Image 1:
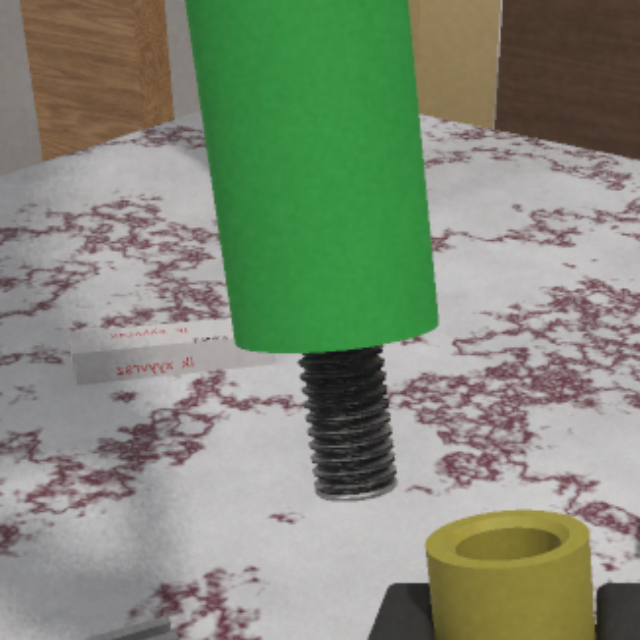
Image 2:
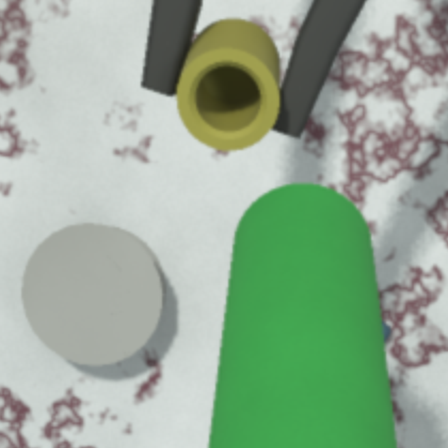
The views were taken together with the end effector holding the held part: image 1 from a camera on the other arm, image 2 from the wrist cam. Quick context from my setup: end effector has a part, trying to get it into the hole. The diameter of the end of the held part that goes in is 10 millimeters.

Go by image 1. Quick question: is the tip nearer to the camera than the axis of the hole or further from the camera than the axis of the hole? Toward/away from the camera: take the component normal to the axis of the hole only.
Further

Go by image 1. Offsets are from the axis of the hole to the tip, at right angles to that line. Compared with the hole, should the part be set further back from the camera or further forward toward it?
Further forward

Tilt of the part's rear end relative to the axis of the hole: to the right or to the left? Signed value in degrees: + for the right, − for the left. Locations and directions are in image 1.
0

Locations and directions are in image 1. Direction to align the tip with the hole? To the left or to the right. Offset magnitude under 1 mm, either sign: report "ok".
Right

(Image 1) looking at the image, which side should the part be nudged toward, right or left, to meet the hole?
right
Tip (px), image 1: (357, 489)
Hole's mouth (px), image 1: (507, 537)
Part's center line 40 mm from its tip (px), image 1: (314, 132)
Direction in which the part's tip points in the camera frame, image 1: [0.07, 0.95, 0.31]
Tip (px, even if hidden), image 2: (302, 211)
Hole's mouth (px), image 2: (227, 100)
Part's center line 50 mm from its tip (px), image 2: (302, 332)
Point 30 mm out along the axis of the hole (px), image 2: (218, 154)
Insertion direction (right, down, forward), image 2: [-0.02, -0.49, 0.87]
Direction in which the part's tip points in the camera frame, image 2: [-0.02, -0.49, 0.87]
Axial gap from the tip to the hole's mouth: 2 mm
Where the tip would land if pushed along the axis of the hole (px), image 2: (302, 207)
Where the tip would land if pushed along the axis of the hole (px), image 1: (358, 505)

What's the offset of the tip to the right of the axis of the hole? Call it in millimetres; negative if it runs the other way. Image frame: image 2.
14

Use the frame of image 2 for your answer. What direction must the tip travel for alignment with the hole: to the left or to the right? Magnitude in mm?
Left, 14 mm
